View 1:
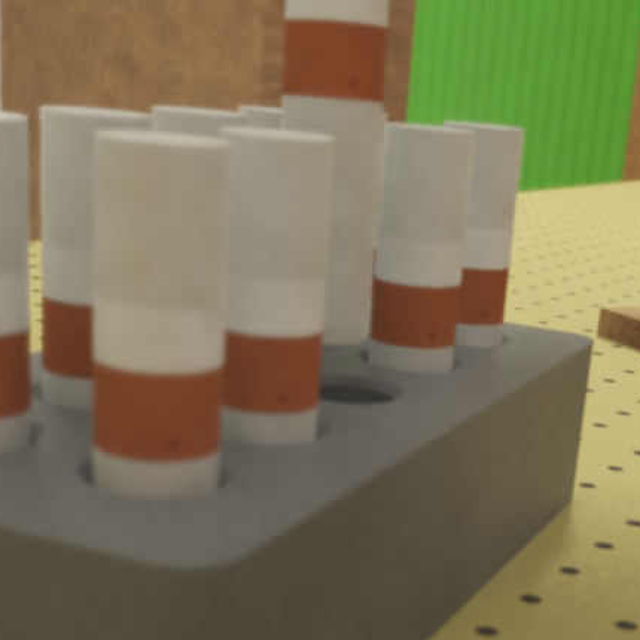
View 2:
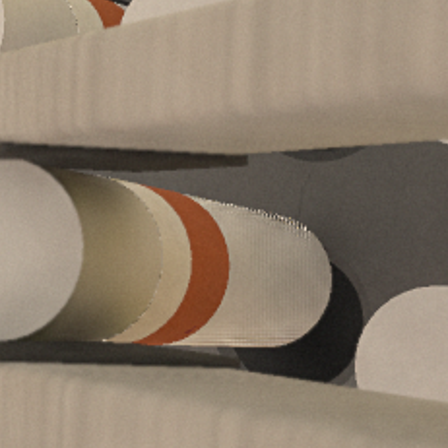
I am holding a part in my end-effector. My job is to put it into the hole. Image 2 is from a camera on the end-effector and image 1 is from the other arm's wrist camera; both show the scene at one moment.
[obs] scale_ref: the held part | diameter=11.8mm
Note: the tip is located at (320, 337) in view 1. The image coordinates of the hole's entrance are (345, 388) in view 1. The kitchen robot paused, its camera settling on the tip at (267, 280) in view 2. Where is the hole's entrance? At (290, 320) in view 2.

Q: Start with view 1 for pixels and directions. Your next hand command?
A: Tilt the part's rear end 3° to the near side, pivoting on its tip. Shift the part 0.34 cm right and 0.11 cm to the near side. Then slide it straight in.
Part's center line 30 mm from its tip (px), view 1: (333, 84)
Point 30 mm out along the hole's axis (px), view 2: (159, 324)
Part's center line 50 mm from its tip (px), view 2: (38, 253)
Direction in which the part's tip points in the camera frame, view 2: [0.51, 0.07, 0.85]
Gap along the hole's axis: 0.60 cm
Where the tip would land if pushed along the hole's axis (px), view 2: (290, 280)
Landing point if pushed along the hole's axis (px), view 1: (317, 384)
